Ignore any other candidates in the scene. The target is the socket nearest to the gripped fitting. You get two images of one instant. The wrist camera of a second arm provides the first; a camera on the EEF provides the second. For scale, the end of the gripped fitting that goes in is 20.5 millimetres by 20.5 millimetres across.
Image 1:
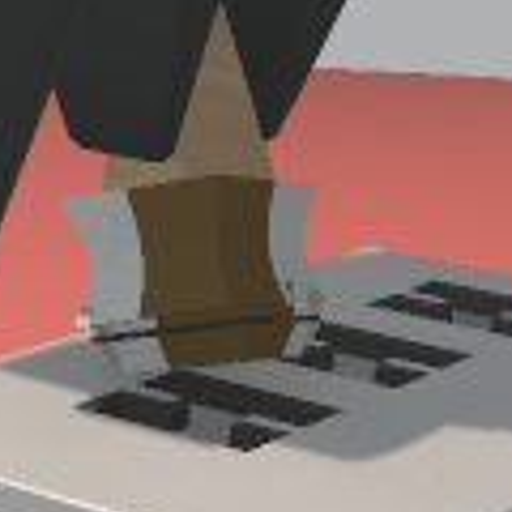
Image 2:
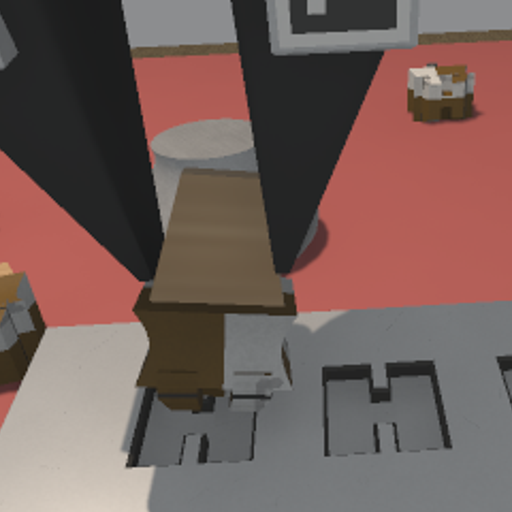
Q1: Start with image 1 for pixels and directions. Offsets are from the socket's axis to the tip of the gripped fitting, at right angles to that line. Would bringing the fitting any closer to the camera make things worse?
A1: No
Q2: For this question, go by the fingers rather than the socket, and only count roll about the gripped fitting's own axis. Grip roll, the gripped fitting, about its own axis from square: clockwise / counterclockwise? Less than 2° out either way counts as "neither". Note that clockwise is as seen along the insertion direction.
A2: Counterclockwise
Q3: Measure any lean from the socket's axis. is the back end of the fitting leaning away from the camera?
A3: yes
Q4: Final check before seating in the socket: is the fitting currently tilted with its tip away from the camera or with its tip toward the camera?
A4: It is tilted with its tip 16° toward the camera.
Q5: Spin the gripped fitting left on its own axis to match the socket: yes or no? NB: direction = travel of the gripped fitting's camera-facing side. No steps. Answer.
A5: Yes
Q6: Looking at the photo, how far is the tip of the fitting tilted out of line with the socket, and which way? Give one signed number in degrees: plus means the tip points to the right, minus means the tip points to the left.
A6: 11°
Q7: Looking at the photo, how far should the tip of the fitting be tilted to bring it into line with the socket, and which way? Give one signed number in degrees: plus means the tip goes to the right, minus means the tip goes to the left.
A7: -11°
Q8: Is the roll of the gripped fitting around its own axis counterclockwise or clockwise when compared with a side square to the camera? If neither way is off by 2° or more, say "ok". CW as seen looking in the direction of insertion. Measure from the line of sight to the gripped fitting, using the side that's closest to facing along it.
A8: Clockwise
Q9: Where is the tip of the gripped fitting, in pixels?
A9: (211, 364)
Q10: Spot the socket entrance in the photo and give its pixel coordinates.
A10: (210, 408)
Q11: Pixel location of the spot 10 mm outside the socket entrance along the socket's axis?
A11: (218, 326)
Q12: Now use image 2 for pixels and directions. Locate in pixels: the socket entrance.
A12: (197, 415)
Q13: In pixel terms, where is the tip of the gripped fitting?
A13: (217, 390)
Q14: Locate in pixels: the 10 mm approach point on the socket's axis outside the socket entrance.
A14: (187, 380)
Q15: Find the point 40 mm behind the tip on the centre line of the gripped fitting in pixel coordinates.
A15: (221, 190)
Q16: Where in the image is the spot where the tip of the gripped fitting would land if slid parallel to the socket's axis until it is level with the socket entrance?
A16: (220, 403)
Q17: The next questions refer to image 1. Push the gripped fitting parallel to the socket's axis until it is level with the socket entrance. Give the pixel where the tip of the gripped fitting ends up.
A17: (208, 395)
